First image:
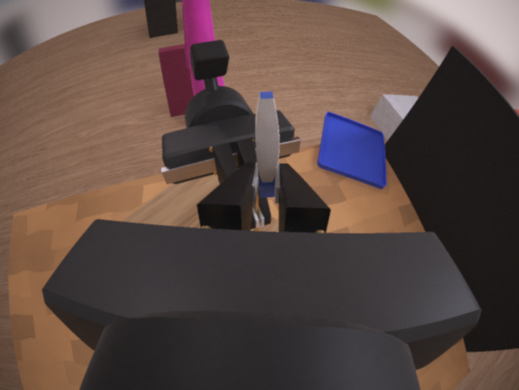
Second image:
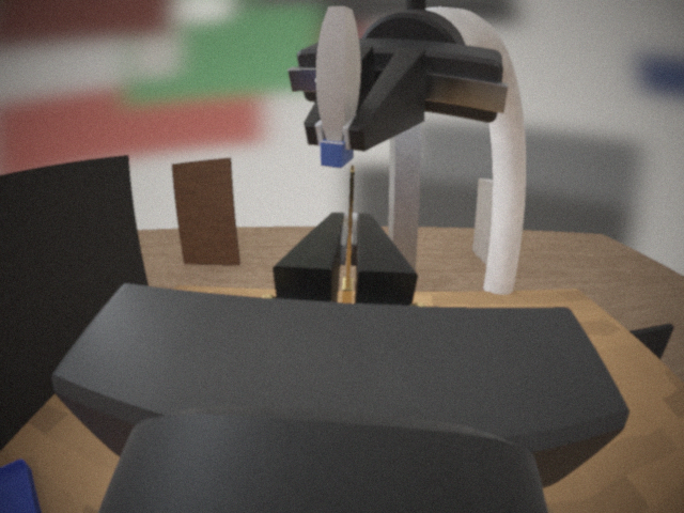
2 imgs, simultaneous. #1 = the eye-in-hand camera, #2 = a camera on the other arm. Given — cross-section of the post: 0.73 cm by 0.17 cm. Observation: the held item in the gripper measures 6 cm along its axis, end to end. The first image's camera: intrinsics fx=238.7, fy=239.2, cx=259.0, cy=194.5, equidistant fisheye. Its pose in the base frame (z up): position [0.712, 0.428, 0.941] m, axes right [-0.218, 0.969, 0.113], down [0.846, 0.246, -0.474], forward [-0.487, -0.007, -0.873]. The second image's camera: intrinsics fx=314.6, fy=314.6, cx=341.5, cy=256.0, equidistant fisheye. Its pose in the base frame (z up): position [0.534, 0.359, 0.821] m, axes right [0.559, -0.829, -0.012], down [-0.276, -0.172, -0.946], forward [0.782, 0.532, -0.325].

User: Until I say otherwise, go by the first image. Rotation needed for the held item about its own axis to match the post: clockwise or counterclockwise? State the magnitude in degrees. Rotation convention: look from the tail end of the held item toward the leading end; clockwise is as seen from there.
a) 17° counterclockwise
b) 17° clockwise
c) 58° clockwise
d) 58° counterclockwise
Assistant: a
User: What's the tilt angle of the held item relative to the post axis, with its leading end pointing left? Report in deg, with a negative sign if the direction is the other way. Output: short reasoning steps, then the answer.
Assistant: Leading end at (267, 188)
50 mm back along its center line: (266, 114)
If it were straight, that would be at (267, 115)
The difference has a component of 0.8 px left
At about 2.14 px/mm, that's 0.8 / 2.14 = 0.4 mm
Its tail end leans asin(0.4 / 50) = 0° that way
So: 0
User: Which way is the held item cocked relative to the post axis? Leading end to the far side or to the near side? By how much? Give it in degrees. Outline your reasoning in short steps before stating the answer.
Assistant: If it were straight, the held item would be seen about 43° from end-on
It's seen about 44° from end-on
Its tail end leans 44 - 43 = 1° to the far side, so its leading end points to the near side
So: 1° to the near side
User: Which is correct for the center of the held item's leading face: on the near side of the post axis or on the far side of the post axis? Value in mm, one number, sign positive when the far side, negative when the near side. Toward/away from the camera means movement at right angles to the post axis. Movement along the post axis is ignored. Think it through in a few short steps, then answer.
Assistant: The first image: leading end at (267, 188), post at (254, 185)
The second image: leading end at (337, 162), post at (352, 167)
Let g be the gap along the axis, d the offset away from the first image's camera, and s the offset to the right in the first image
s ≈ 7.5 mm
In the first image it looks -2.3 mm out along the axis: 0.69 g + 0.72 d - 0.03 s = -2.3
In the second image it looks 2.0 mm out along the axis: 0.95 g - 0.29 d + 0.1 s = 2.0
Solving: g = 0.3 mm, d = -3.2 mm
So: -3.2
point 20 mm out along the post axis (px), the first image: (253, 160)
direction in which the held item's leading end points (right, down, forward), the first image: [0.02, 0.68, 0.73]
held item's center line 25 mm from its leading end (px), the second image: (338, 99)
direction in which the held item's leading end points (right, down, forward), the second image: [-0.02, 0.82, 0.58]
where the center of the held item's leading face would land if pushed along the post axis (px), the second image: (337, 162)
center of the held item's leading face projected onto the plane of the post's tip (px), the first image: (267, 189)
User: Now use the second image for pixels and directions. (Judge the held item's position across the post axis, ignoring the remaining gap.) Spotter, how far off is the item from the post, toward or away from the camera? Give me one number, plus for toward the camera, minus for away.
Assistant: -5.7 mm
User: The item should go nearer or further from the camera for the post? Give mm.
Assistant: Nearer, 5.7 mm.
